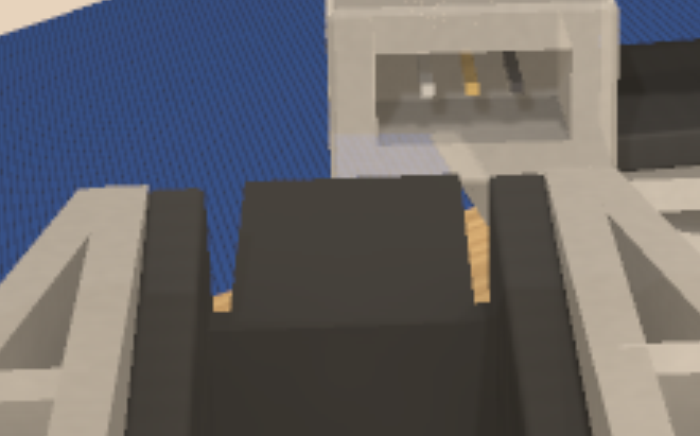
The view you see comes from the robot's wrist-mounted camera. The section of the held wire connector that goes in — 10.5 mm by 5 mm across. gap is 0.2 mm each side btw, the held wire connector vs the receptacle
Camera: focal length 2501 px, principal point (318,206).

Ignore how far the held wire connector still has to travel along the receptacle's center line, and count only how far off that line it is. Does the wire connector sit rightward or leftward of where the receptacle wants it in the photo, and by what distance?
Leftward, 7.0 mm
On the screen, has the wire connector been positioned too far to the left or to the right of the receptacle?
It has been positioned too far to the left.
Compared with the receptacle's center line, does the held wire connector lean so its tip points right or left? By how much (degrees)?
Right, 1.0°
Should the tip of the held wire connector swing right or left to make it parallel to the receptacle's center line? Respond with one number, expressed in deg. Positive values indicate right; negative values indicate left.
-1.0
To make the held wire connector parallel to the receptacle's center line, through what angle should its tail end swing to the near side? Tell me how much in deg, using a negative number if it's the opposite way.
-0.9
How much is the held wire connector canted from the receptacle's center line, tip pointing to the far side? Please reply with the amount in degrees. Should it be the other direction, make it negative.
0.9
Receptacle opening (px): (473,98)
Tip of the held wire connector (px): (354,223)
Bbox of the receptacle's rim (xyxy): [375, 49, 572, 146]
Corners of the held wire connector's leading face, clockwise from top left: (245,179), (459,171), (461,266), (250,273)
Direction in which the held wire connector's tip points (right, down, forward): [0.01, -0.36, 0.93]
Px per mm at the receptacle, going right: 18.1
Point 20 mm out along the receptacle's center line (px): (500,234)
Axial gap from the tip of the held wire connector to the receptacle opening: 16.6 mm
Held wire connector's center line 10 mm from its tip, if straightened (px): (358,305)
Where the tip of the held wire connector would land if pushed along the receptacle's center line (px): (347,111)
